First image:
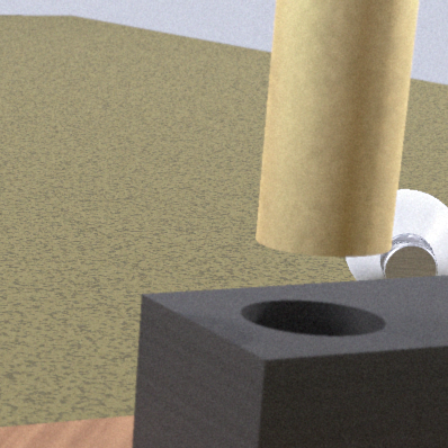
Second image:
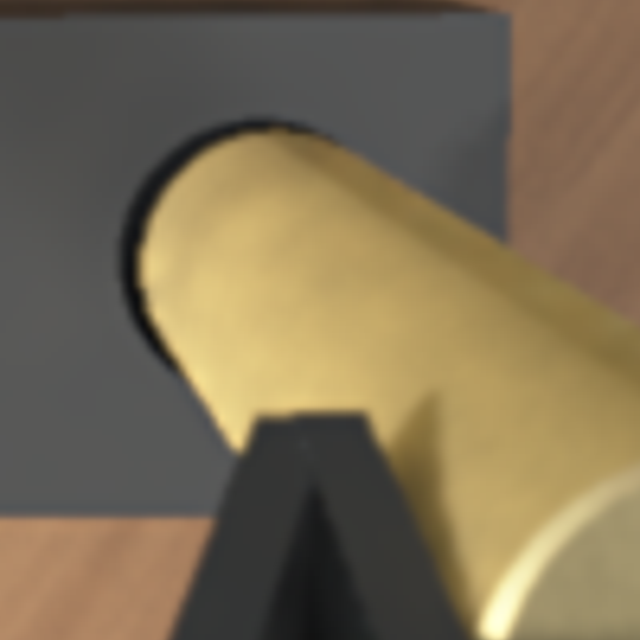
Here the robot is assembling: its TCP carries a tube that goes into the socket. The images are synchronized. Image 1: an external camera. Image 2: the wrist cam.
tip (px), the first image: [322, 242]
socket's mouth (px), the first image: [312, 317]
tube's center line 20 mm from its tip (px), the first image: [337, 95]
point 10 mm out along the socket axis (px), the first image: [319, 247]
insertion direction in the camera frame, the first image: [-0.02, 0.96, 0.27]
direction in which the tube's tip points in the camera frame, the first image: [-0.02, 0.96, 0.28]
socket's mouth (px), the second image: [259, 259]
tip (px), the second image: [278, 266]
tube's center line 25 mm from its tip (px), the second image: [327, 314]
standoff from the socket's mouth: 0.0108 m
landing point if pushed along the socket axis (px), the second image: [259, 248]
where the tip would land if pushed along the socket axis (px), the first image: [315, 318]

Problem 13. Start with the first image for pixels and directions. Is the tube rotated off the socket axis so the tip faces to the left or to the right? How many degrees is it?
0°

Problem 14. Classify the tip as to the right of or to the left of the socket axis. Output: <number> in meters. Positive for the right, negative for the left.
0.0004
